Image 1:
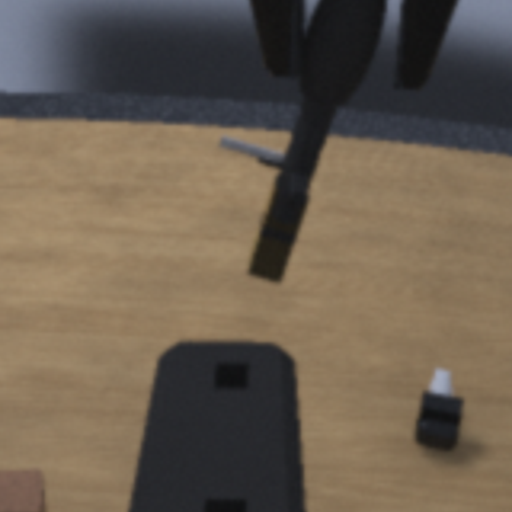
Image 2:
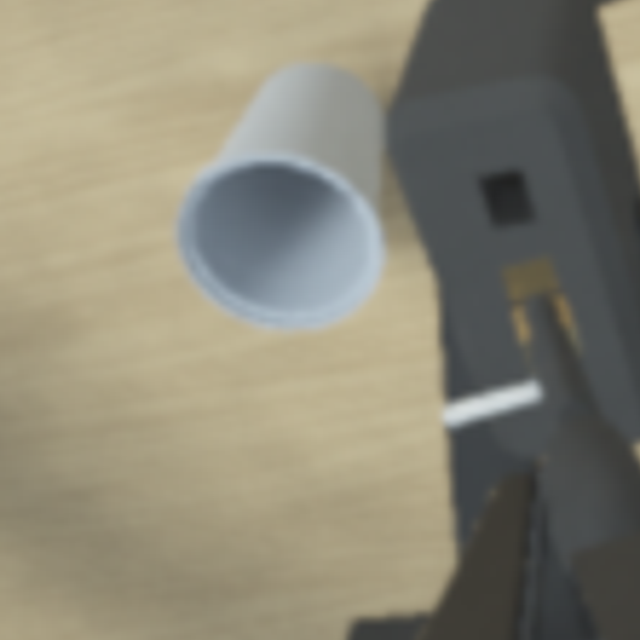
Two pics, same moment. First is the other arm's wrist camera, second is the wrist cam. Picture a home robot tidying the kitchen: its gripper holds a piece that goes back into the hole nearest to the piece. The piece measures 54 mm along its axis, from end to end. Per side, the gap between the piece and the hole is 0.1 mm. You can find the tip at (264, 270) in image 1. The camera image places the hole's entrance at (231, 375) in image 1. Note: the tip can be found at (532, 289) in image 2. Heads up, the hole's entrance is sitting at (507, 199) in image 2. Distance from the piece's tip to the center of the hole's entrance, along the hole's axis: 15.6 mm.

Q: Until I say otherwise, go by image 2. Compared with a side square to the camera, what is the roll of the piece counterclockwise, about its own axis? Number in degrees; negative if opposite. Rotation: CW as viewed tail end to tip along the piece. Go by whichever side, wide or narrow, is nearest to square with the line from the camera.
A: -2
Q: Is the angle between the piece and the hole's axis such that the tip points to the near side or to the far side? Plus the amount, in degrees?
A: 7 deg to the far side
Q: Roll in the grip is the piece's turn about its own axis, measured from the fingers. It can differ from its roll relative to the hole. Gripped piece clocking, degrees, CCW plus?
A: +11°
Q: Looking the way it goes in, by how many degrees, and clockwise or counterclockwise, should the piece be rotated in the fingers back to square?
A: It should be rotated 11° clockwise back to square.
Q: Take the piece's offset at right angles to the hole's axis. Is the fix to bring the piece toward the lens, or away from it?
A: Away from the lens, 1.6 mm.
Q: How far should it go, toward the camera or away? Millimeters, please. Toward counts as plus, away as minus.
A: -1.6 mm
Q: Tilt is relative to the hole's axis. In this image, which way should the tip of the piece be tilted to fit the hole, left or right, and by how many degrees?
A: Right, 13 degrees
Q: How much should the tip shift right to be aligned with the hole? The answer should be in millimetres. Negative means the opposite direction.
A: -3.5
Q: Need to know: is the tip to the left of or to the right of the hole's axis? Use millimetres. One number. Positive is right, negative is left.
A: 3.5
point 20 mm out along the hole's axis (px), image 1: (233, 236)
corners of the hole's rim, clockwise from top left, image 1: (215, 362), (248, 363), (248, 389), (213, 388)
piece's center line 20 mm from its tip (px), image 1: (314, 118)
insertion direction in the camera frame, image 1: [-0.02, 0.85, 0.53]
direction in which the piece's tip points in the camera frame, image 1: [-0.28, 0.82, 0.49]
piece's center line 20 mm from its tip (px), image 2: (576, 427)
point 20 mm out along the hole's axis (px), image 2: (485, 328)
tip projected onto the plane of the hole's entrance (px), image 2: (545, 191)
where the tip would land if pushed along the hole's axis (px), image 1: (260, 375)
